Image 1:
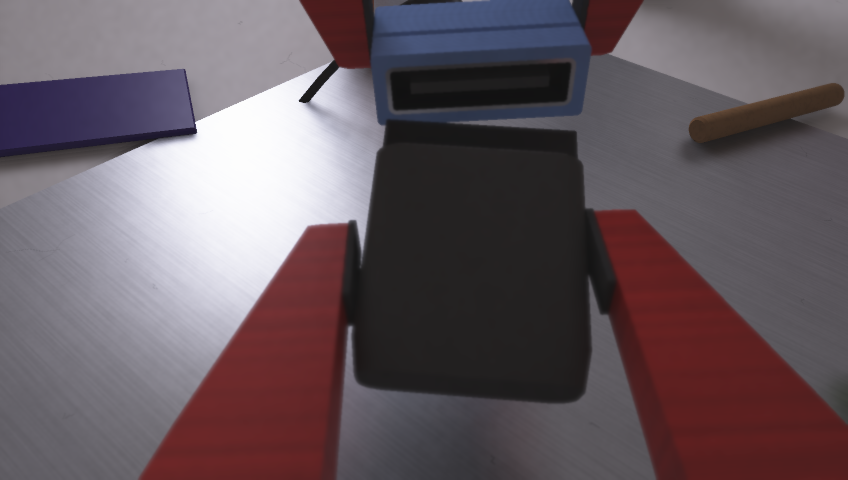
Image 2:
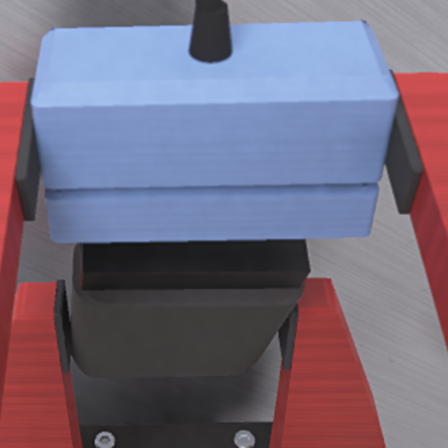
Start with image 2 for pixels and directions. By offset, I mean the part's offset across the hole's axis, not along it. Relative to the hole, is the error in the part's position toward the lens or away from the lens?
Away from the lens
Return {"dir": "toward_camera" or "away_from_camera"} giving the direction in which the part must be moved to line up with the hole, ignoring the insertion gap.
{"dir": "toward_camera"}
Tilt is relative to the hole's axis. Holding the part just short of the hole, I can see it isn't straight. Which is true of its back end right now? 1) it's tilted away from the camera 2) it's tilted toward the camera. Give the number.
1
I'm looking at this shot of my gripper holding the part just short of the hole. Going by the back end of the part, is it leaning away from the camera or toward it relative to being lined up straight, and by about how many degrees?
Away from the camera, 18°
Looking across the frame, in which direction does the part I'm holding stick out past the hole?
To the left.
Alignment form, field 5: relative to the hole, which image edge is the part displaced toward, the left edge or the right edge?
Left edge
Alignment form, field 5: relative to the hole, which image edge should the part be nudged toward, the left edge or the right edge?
Right edge
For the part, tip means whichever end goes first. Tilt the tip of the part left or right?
Left
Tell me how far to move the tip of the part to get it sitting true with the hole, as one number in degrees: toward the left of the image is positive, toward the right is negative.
8°
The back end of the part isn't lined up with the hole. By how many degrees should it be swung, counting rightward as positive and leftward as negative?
+8°
